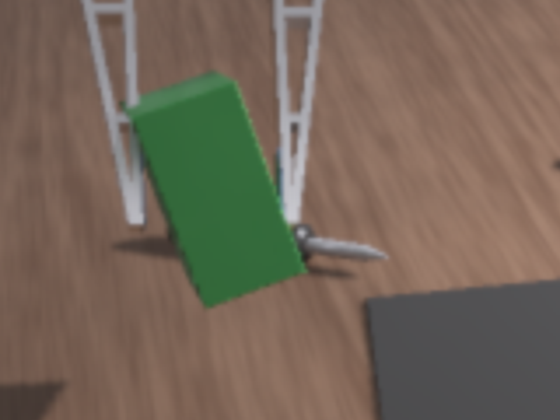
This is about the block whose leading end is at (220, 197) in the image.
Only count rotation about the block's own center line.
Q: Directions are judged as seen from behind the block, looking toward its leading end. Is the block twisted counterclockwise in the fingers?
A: No

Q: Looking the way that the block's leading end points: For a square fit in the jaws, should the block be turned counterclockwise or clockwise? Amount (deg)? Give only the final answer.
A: 19 degrees counterclockwise

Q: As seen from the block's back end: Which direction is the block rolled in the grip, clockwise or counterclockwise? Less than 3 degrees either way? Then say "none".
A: Clockwise

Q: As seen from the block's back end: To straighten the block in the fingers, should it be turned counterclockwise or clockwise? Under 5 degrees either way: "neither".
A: Counterclockwise
